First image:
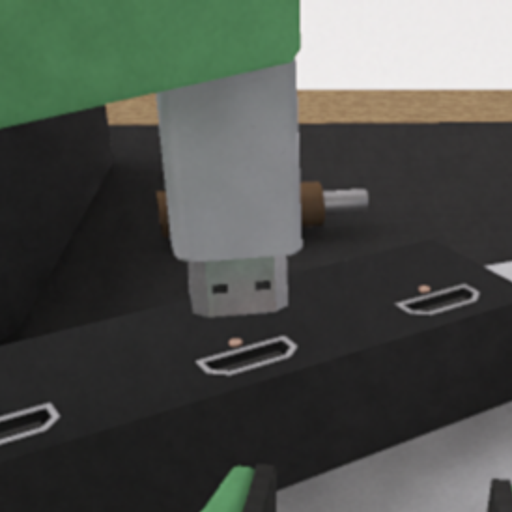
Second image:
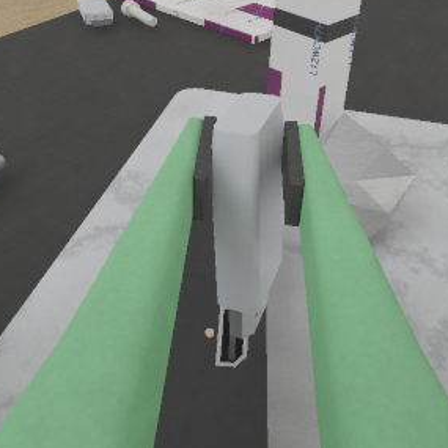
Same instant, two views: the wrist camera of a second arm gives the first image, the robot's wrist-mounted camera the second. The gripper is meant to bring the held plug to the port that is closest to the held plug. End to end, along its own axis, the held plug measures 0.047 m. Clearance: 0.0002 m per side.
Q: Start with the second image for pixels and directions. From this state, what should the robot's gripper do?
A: Tilt the held plug's rear end 4 degrees right and 2 degrees closer to the camera, pivoting on its tip. Roll it 18 degrees counterclockwise, as seen from its rear end. Move the held plug 3.7 mm left and 2.7 mm farther from the camera. Then guide it straight in.
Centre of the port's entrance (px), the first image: (250, 357)
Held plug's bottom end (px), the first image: (241, 309)
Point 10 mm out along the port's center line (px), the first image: (246, 299)
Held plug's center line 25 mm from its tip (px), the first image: (229, 130)
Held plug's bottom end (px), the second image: (251, 313)
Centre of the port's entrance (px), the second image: (232, 334)
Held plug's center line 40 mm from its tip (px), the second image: (249, 148)
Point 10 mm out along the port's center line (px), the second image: (234, 303)
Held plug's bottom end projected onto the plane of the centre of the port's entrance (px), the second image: (248, 346)
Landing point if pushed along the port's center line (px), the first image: (245, 371)
